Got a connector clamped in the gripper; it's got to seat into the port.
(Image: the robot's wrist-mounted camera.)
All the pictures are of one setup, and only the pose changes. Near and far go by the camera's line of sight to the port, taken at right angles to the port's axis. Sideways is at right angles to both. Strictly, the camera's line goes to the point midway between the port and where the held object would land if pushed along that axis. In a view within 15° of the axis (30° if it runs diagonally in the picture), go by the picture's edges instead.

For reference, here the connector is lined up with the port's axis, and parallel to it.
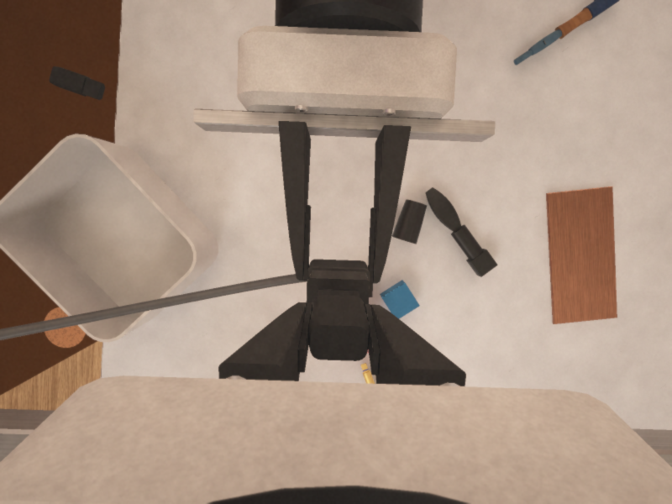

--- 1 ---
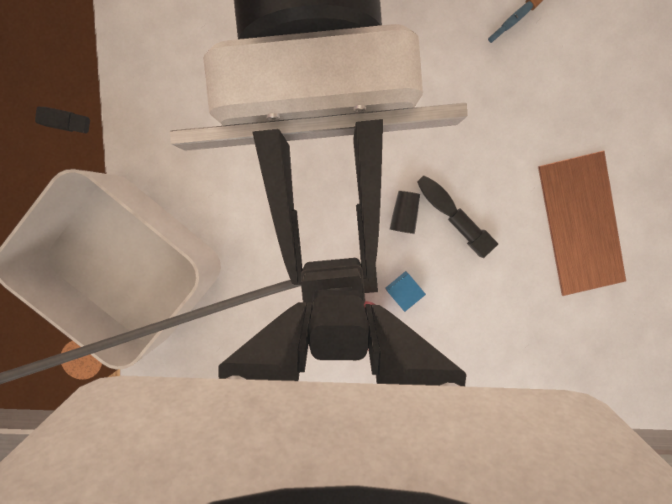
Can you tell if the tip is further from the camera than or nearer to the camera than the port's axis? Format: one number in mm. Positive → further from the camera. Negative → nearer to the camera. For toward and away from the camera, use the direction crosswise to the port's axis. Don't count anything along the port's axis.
0
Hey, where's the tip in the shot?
[338, 299]
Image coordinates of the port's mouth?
[332, 297]
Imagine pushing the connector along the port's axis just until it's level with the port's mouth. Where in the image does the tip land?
[338, 297]
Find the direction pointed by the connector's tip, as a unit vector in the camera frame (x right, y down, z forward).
[0.00, -0.15, 0.99]

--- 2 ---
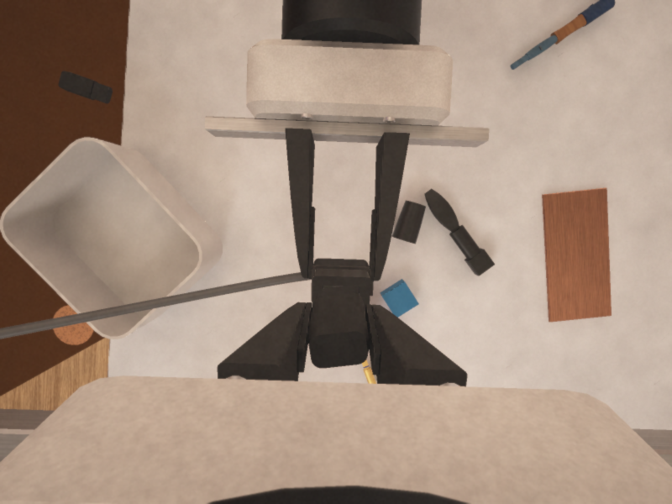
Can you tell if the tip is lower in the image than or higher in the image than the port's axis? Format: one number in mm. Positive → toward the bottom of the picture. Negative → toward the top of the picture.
-3
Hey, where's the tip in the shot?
[338, 295]
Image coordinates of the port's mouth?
[341, 294]
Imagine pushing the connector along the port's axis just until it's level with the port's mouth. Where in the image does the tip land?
[338, 288]
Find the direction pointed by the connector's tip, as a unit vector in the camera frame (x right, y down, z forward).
[0.01, -0.23, 0.97]

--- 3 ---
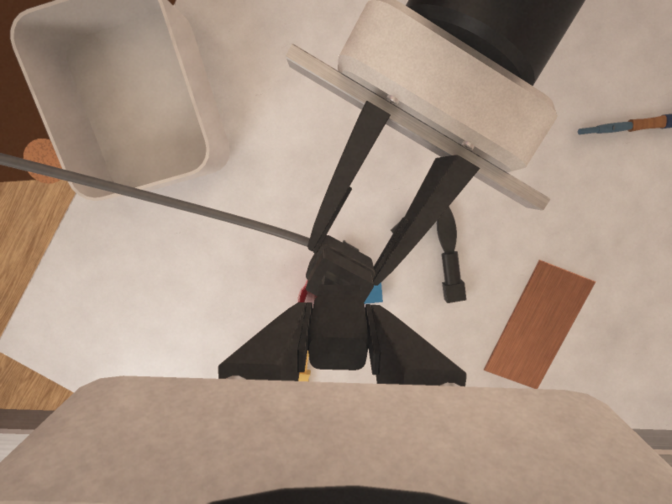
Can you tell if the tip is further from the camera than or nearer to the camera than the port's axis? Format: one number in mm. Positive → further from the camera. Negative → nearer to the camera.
0
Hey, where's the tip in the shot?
[339, 293]
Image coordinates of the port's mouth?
[339, 287]
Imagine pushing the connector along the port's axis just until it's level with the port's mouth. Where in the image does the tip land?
[339, 287]
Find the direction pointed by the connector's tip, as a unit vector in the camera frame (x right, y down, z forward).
[0.02, -0.27, 0.96]

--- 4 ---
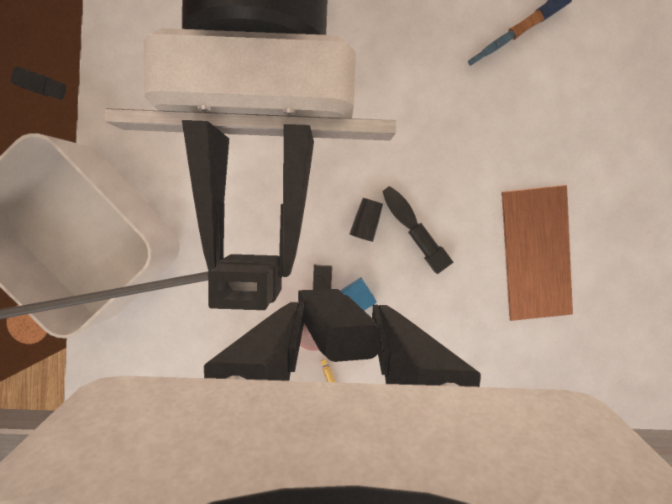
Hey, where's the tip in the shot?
[318, 298]
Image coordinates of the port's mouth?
[237, 290]
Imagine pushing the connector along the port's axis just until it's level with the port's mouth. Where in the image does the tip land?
[318, 293]
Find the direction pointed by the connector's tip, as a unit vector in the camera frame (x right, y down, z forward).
[-0.26, -0.17, 0.95]
